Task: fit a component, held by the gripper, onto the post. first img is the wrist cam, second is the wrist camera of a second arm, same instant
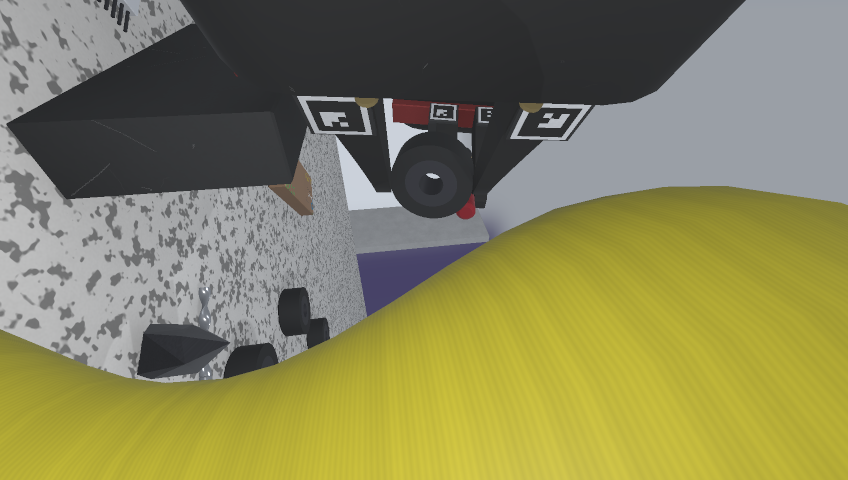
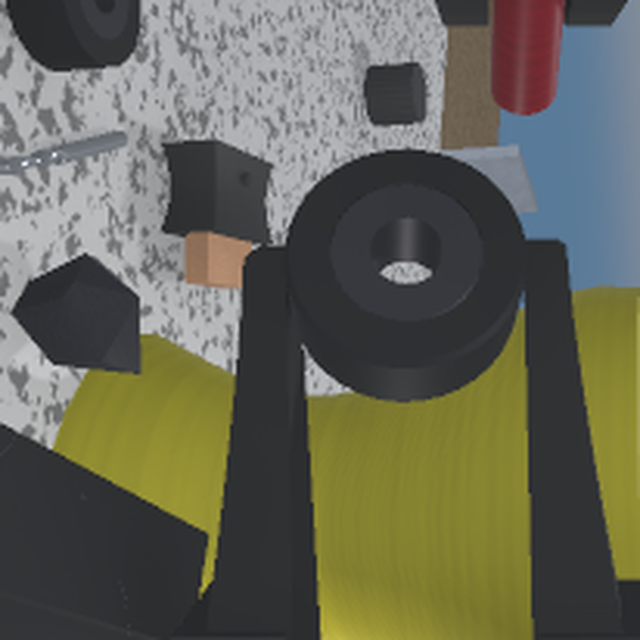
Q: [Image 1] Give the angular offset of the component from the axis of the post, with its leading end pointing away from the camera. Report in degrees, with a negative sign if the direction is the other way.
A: -3
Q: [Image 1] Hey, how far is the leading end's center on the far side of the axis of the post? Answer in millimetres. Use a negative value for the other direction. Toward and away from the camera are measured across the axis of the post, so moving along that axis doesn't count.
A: -24.9
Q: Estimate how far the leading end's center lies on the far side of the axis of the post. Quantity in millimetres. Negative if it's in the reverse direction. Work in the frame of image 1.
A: -24.9
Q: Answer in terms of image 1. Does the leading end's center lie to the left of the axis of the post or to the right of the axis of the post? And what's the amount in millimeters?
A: 14.2 mm left
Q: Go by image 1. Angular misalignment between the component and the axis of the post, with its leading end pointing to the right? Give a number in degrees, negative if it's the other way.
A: +4
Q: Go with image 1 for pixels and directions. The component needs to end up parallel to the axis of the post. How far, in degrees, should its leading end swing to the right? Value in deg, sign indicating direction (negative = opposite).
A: -4
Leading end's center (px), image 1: [434, 168]
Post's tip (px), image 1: [465, 213]
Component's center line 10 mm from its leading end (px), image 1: [432, 179]
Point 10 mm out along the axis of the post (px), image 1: [466, 224]
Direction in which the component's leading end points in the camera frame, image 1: [0.12, -0.64, 0.76]
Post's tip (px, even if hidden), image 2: [523, 96]
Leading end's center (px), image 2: [406, 249]
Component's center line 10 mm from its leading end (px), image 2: [405, 281]
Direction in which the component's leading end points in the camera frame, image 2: [0.07, -0.51, -0.86]
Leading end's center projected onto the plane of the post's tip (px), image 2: [405, 235]
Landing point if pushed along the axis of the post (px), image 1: [435, 164]
